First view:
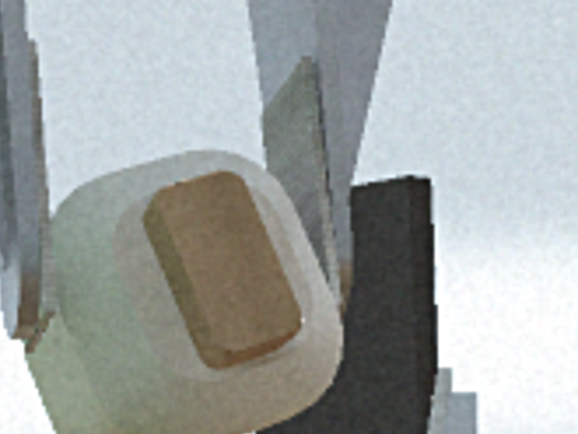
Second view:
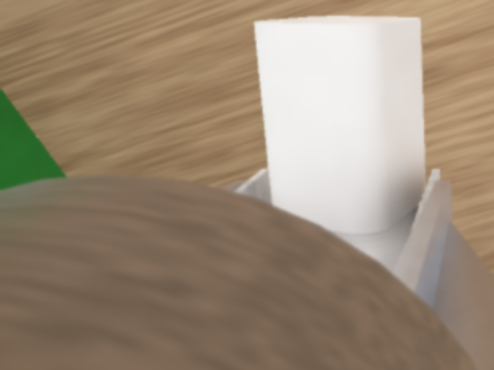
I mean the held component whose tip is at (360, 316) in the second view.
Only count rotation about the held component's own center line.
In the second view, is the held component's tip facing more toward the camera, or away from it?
Away
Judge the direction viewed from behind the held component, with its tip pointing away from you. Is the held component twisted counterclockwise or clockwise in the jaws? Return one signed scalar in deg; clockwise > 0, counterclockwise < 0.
17.4
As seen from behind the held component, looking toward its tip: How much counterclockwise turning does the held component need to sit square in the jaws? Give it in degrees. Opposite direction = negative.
17.4
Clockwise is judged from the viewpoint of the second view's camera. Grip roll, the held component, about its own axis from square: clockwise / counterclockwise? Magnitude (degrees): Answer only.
17.4 deg clockwise
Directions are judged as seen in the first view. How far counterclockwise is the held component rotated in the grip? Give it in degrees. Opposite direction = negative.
17.4
